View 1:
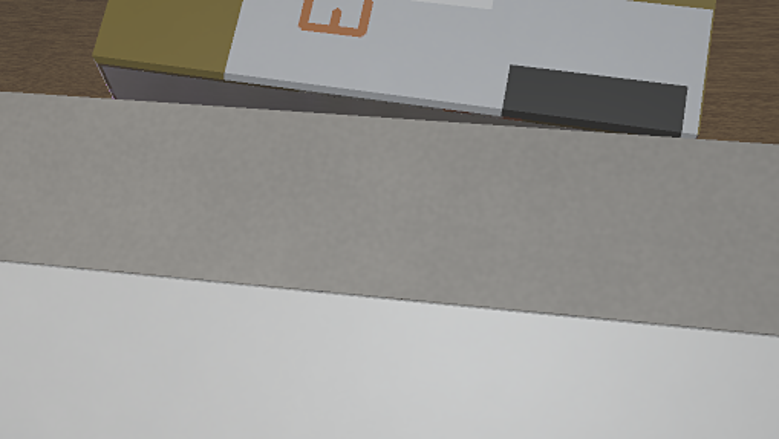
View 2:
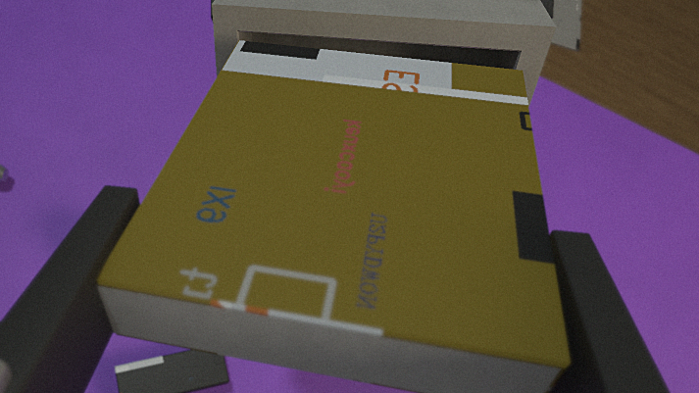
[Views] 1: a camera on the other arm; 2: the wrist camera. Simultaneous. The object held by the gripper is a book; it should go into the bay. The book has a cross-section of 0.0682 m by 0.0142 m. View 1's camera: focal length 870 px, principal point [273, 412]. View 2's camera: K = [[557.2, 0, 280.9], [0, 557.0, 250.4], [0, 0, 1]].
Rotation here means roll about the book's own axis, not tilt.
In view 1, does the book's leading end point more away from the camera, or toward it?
toward
